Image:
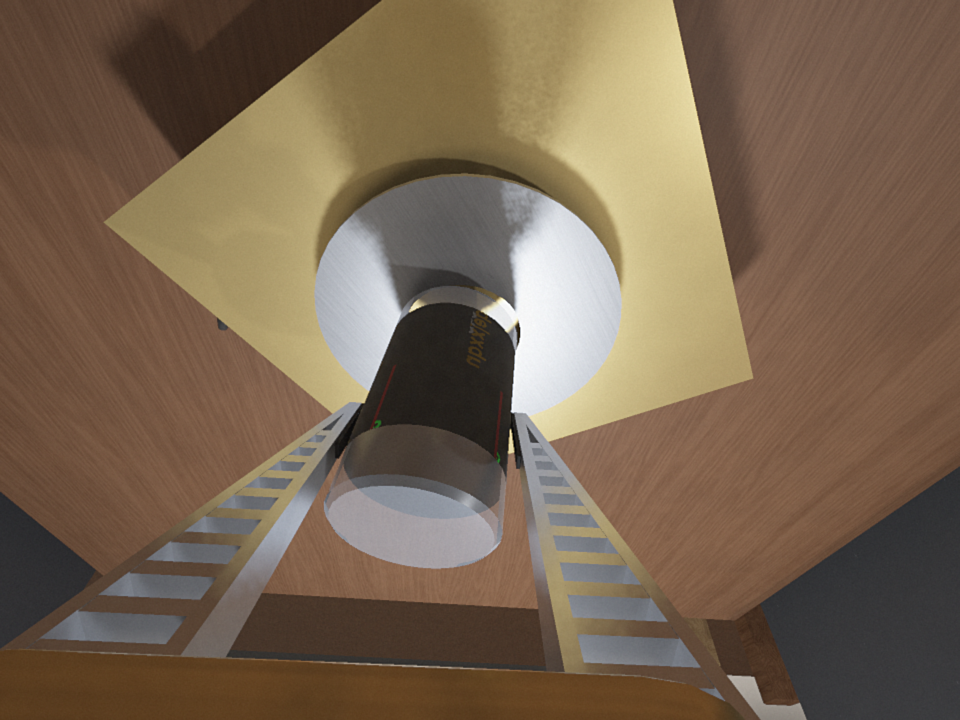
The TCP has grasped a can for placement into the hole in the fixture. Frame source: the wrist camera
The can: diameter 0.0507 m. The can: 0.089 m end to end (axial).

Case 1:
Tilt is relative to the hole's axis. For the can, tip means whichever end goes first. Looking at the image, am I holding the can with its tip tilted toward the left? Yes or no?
No

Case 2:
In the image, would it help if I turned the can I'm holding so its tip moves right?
No

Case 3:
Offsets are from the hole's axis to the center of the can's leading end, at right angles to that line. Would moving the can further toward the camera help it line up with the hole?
No

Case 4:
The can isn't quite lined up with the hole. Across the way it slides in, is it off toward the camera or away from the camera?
toward

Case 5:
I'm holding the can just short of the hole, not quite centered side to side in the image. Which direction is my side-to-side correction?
Rightward.

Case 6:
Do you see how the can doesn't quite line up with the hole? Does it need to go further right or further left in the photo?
It needs to go further right.

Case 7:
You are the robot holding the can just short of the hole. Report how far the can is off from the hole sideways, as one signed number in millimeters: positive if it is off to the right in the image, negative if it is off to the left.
-2 mm
